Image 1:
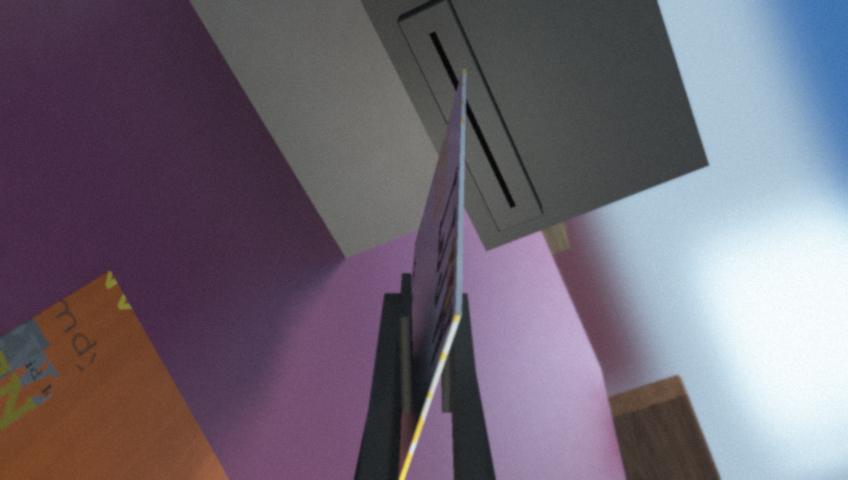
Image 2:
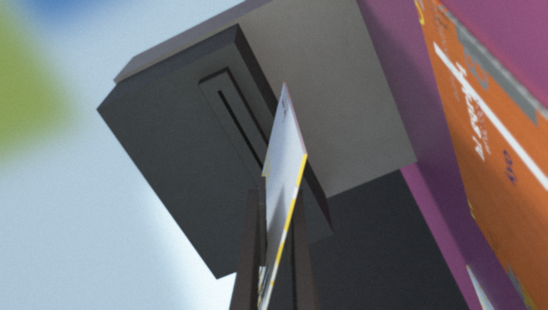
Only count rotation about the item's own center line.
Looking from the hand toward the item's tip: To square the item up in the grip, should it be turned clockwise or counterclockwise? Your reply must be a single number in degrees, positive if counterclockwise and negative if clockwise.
13

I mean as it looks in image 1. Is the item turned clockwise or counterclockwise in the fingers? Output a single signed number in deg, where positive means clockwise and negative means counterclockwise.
13
